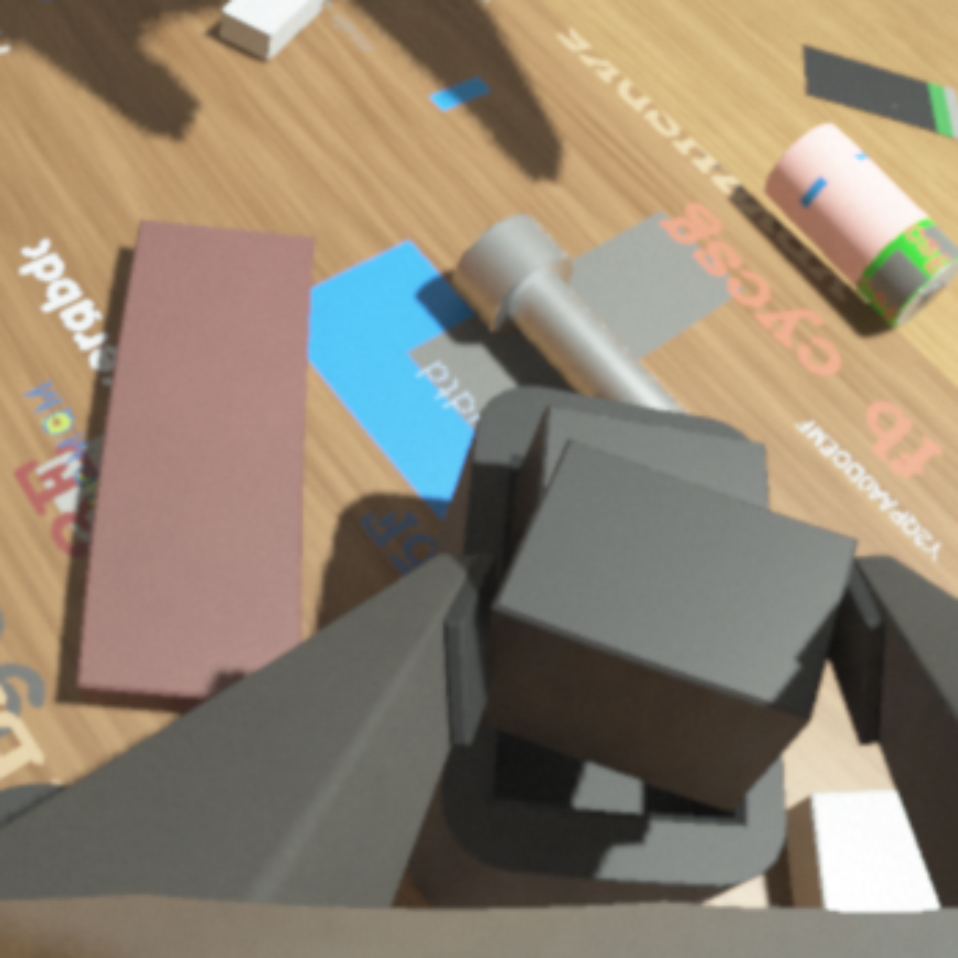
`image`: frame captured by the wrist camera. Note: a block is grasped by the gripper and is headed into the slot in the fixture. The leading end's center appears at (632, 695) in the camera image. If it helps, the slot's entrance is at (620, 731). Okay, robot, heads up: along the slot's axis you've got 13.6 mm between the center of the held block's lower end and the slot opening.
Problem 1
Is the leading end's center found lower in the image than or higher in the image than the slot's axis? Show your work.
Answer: Leading end at (632, 695), slot at (620, 731)
Gap along the axis ≈ 13.6 mm
Pushed straight in, it lands at (606, 724)
Its miss has a component of 5.5 px toward the top of the picture
Scale that way ≈ 6.26 px/mm
Offset = 5.5 / 6.26 = 0.9 mm
So: higher
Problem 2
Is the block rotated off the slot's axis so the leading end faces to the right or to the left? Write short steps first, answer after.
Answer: Leading end at (632, 695)
30 mm back along its center line: (668, 610)
If it were straight, that would be at (705, 612)
The difference has a component of 35.9 px to the left
At about 8.27 px/mm, that's 35.9 / 8.27 = 4.3 mm
Its tail end leans asin(4.3 / 30) = 8° that way, so its leading end points to the right
So: right
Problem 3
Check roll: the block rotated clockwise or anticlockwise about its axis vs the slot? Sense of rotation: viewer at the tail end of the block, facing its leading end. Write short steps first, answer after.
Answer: Across its leading end, its midline runs from (515, 652) to (749, 735)
Matched to the slot, that would run from (507, 686) to (754, 701)
So it's rolled about 18° clockwise
So: clockwise
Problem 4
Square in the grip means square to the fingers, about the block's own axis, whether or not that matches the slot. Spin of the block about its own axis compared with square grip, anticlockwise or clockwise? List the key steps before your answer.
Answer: Across its leading end, its midline runs from (515, 652) to (749, 735)
Square in the fingers, that would run from (507, 686) to (754, 701)
So it's rolled about 18° clockwise
So: clockwise
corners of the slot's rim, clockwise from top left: (504, 642), (733, 670), (738, 817), (494, 795)
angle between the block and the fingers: 44 degrees
